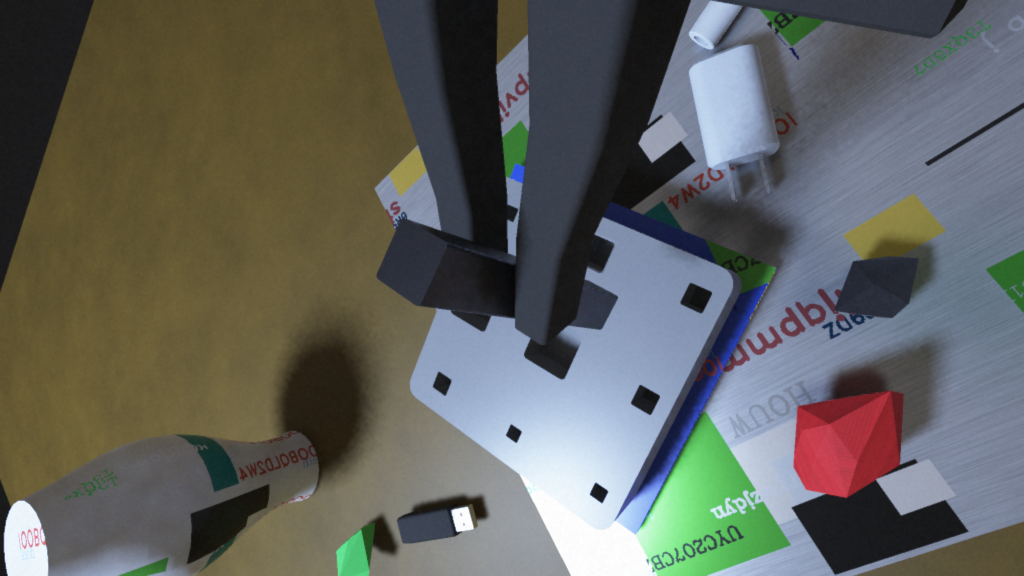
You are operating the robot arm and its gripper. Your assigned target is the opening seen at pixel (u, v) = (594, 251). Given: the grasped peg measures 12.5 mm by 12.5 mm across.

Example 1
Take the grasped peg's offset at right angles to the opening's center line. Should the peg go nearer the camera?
No
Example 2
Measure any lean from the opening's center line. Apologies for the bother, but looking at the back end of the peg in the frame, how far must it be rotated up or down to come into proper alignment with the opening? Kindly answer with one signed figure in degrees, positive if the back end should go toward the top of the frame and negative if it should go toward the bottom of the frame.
-6°
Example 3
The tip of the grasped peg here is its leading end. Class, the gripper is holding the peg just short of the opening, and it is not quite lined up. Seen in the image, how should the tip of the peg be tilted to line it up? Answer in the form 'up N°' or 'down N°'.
up 6°
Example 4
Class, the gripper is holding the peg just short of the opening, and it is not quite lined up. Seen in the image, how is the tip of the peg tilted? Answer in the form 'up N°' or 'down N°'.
down 6°
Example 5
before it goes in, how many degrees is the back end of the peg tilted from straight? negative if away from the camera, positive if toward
-2°
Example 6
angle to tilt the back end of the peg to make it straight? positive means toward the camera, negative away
+2°
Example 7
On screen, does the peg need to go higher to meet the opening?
Yes
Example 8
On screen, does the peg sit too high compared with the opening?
No
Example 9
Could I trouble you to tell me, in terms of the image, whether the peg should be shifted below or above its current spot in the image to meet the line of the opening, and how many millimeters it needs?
Above, 19 mm
